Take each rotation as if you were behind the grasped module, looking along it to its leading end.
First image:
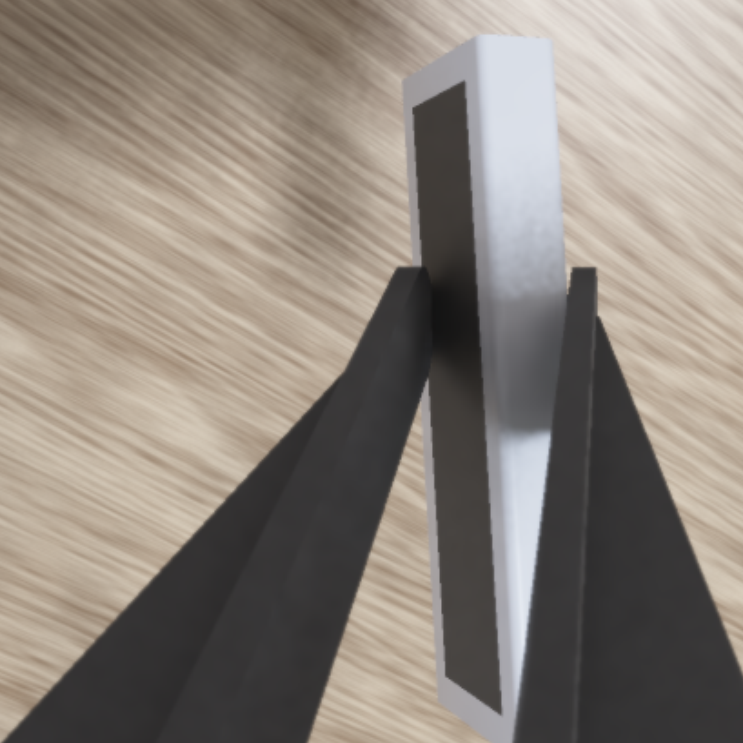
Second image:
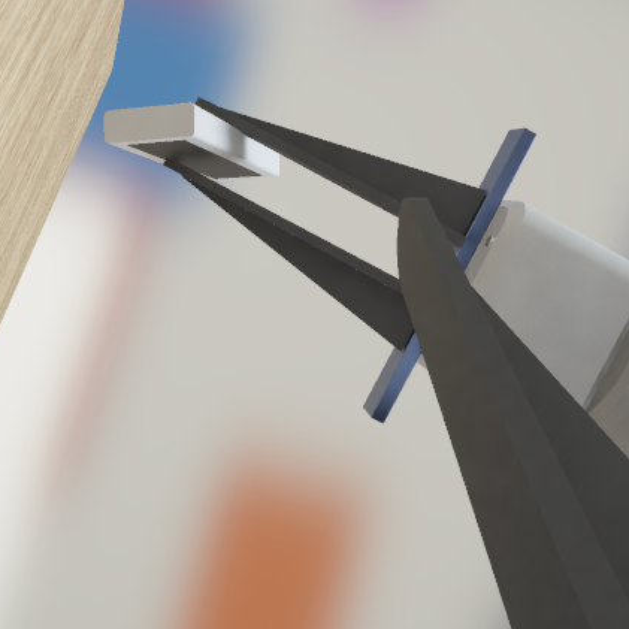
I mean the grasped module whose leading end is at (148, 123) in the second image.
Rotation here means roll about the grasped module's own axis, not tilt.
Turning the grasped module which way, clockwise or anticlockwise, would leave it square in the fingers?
anticlockwise
